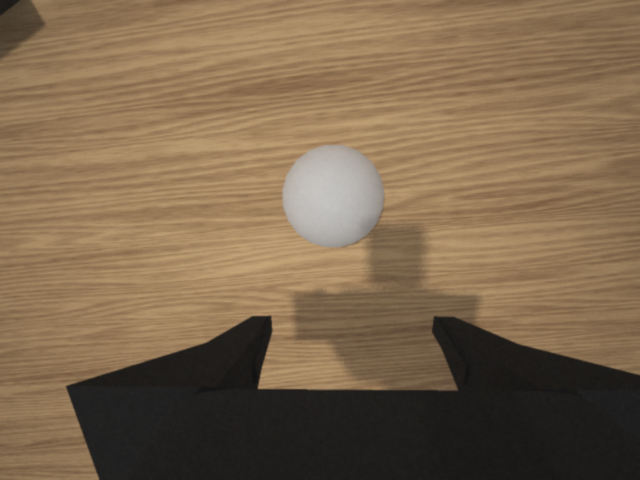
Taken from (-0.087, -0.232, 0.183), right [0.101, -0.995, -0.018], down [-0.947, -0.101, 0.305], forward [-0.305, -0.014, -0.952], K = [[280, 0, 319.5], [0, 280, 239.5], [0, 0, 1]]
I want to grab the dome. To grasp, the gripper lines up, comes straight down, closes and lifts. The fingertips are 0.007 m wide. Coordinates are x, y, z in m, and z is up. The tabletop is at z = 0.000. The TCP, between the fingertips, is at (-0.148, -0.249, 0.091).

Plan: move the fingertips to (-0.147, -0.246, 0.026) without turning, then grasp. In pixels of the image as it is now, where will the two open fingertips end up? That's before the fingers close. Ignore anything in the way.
(285, 258) and (387, 258)

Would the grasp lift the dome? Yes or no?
No

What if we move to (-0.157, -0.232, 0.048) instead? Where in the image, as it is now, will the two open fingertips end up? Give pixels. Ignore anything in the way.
(254, 287) and (368, 287)

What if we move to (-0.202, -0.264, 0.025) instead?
(308, 336) and (400, 336)

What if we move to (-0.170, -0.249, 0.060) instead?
(281, 323) and (400, 323)

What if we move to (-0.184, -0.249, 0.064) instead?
(278, 351) and (397, 352)
